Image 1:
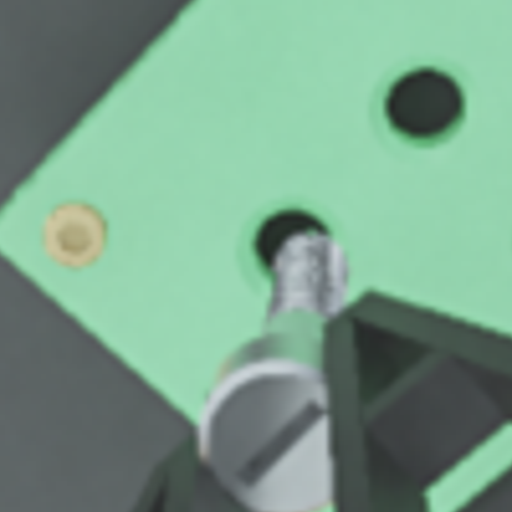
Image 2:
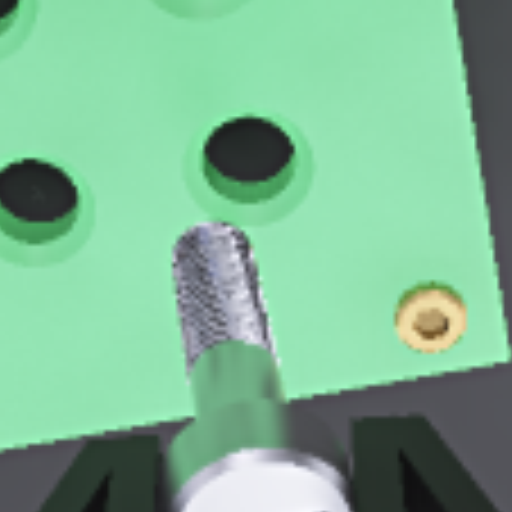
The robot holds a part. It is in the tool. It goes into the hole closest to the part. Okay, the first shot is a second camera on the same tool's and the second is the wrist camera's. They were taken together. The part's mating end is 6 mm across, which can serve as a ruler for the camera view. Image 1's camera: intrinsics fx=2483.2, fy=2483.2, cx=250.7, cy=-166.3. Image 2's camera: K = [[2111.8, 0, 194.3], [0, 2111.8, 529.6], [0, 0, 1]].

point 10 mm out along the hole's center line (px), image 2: [247, 230]
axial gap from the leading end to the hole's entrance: 11.8 mm
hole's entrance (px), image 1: [293, 252]
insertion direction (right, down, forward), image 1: [0.00, -0.12, 0.99]
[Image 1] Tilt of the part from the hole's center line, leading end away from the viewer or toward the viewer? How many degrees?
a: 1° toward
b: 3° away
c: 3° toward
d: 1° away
c
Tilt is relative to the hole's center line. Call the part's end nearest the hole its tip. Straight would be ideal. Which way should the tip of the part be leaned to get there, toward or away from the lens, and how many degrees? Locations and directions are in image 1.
Away from the lens, 3°
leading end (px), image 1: [313, 267]
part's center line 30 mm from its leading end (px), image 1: [285, 420]
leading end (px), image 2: [211, 255]
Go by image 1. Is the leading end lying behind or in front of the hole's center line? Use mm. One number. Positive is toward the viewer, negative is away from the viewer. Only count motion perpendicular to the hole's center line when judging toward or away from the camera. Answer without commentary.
2.1
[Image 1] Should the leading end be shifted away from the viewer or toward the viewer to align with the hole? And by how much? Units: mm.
away, 2.1 mm
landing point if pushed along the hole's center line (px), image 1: [309, 226]
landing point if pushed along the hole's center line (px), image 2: [215, 180]
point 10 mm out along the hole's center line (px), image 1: [295, 287]
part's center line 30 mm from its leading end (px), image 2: [257, 498]
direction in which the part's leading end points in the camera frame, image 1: [0.09, -0.18, 0.98]
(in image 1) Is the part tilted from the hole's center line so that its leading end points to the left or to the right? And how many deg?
right, 6°
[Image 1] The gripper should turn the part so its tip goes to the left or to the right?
So the tip goes to the left.
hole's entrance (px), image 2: [248, 168]
